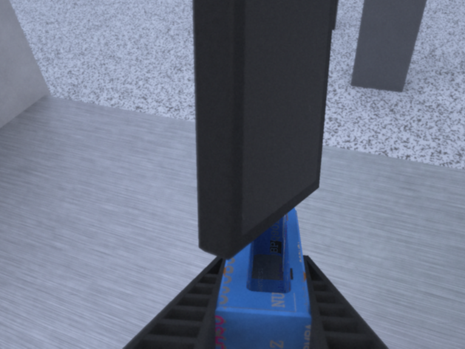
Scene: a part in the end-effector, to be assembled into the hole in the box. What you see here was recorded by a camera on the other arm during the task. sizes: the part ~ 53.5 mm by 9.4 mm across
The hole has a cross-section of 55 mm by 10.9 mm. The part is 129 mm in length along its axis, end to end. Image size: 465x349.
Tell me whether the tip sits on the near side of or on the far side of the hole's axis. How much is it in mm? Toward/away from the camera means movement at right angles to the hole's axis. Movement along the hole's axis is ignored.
near side, 5.6 mm
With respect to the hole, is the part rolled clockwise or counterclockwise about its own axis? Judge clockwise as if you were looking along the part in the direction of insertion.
clockwise
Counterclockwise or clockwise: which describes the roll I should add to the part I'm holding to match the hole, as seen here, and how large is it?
Counterclockwise, 28°.
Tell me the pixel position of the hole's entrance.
[269, 236]
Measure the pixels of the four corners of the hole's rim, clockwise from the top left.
[255, 199], [285, 201], [291, 294], [245, 290]
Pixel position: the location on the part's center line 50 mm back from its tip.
[276, 25]
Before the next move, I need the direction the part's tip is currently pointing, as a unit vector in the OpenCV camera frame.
[-0.01, 0.95, 0.32]
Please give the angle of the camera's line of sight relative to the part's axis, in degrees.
65°
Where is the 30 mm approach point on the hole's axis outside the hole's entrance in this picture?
[273, 139]
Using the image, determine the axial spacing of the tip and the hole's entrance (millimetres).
9.2 mm
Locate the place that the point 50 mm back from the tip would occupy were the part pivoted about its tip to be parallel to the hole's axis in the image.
[276, 25]
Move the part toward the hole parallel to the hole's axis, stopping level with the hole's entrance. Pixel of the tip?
[267, 245]
